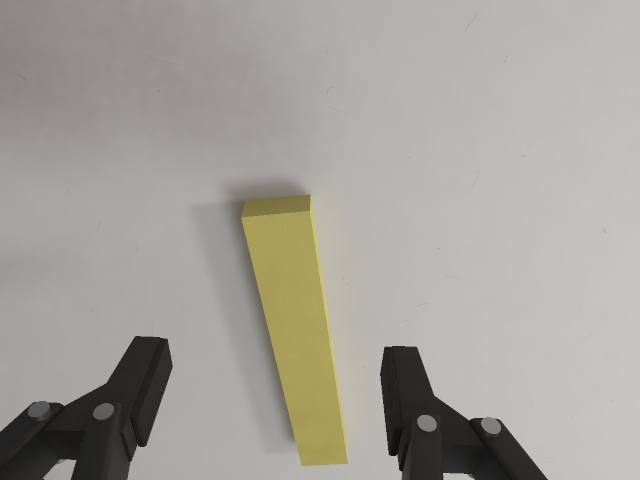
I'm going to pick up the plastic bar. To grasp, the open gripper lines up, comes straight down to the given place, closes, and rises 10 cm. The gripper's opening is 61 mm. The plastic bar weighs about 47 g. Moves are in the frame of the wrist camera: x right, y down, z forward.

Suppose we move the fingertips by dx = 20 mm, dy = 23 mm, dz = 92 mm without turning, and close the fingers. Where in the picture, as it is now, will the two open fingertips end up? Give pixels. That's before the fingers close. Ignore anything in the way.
(270, 356) and (399, 361)

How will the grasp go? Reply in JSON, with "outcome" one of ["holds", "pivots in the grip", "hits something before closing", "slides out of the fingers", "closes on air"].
{"outcome": "holds"}

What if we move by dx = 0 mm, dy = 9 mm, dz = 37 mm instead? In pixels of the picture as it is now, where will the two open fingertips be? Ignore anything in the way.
(201, 352) and (369, 359)
